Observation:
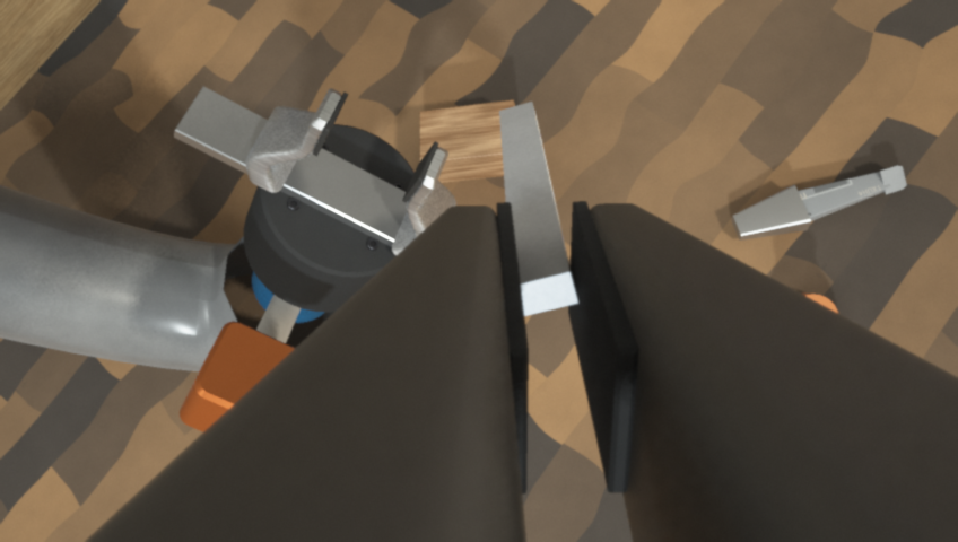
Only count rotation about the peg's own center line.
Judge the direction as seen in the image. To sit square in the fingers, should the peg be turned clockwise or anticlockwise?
clockwise

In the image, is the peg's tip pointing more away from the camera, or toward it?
away
